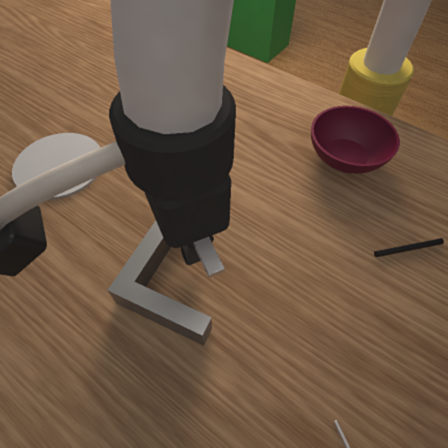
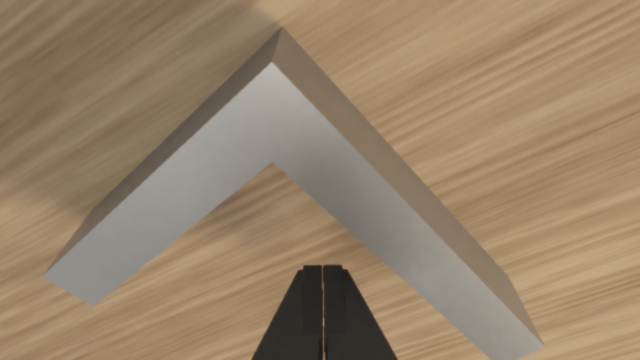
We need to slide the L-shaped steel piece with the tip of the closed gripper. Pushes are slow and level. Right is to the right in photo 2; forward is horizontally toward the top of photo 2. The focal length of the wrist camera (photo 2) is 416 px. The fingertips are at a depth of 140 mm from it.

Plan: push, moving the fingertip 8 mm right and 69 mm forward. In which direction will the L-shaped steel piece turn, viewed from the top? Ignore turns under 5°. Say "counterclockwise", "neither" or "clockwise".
counterclockwise

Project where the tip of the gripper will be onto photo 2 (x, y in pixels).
(358, 83)

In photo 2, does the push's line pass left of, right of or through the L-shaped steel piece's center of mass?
Right of it
